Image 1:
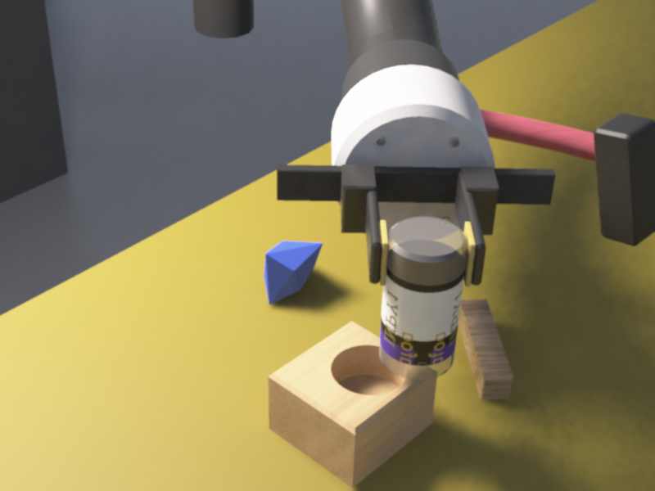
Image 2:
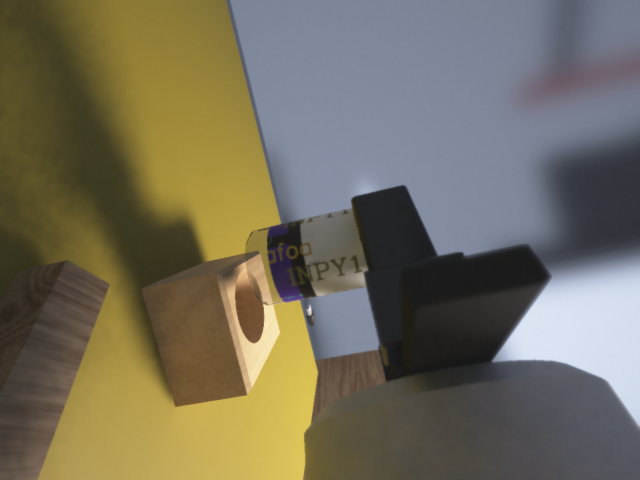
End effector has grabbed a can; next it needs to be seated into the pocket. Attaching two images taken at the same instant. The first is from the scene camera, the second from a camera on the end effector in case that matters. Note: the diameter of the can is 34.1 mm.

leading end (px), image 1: (416, 358)
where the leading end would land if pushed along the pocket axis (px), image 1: (414, 377)
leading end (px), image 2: (258, 268)
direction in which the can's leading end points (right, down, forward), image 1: [-0.02, 0.83, 0.56]

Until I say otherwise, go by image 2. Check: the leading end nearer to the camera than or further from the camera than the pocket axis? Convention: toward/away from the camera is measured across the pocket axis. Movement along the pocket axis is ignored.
nearer

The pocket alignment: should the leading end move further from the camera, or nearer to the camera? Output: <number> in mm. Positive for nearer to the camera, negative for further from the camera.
-14
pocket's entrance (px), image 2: (251, 305)
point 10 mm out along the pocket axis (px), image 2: (270, 301)
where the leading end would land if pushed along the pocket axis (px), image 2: (233, 273)
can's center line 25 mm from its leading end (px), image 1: (420, 314)

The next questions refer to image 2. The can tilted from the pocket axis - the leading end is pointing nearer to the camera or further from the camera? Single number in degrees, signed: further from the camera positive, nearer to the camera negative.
0
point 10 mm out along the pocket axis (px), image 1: (369, 352)
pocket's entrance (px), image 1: (368, 369)
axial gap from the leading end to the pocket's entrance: 12 mm

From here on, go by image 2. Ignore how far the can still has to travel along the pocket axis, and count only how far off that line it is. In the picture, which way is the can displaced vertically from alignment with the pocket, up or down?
Up

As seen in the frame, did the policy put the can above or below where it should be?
Above
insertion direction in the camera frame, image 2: [-0.97, 0.21, 0.10]
